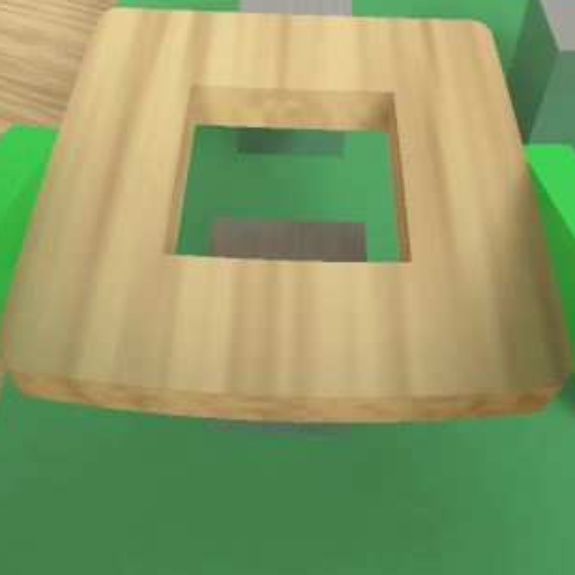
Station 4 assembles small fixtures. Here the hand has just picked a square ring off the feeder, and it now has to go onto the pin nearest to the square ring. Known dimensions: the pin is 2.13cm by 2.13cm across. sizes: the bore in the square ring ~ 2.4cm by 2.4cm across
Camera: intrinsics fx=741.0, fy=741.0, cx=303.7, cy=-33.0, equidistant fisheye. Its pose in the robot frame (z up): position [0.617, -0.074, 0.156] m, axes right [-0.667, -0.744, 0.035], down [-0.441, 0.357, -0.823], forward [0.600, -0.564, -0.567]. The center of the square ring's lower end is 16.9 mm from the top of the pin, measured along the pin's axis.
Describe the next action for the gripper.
It's lined up and straight, so slide it straight on.
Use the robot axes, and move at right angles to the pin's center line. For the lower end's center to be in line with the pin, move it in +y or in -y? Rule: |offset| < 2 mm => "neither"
neither
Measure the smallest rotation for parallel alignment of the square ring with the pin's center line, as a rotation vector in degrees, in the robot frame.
[0, 0, 0]
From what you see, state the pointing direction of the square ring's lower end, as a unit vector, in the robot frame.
[0.00, 0.00, -1.00]
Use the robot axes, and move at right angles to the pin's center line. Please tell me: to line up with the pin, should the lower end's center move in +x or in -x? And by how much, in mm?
0.4 mm -x
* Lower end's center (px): (288, 205)
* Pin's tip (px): (286, 284)
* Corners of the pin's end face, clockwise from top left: (212, 216), (364, 222), (371, 358), (196, 352)
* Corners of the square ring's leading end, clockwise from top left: (108, 45), (479, 58), (556, 412), (8, 394)
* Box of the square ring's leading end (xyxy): [8, 45, 556, 412]
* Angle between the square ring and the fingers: 74°
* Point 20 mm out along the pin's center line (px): (289, 192)
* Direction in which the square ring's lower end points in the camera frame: [-0.03, 0.82, 0.57]
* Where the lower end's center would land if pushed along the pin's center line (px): (286, 281)
